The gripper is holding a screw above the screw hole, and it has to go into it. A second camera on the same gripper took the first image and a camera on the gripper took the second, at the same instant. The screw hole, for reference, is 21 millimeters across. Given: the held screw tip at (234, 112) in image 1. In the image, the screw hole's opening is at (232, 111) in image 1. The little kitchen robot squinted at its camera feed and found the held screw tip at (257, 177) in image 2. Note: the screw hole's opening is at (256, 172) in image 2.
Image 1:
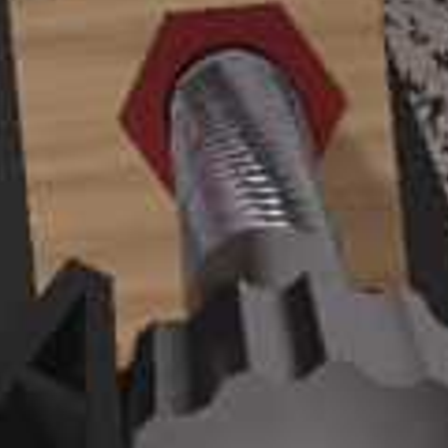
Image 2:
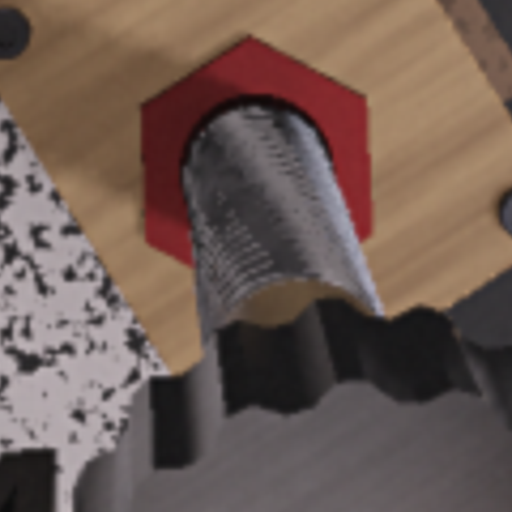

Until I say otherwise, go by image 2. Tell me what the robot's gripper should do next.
It's lined up and straight, so slide it straight in.
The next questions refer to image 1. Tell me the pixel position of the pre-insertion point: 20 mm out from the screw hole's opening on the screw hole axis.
(241, 164)
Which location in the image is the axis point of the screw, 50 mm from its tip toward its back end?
(261, 265)
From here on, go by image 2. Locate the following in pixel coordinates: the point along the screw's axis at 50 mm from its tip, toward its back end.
(292, 331)
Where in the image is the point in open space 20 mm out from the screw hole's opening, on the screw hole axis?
(268, 224)
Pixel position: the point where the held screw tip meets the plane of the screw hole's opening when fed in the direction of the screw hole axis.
(256, 174)
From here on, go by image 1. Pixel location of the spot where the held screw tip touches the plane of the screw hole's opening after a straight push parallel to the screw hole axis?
(233, 109)
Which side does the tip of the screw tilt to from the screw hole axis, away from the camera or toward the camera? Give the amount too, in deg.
0.0 degrees
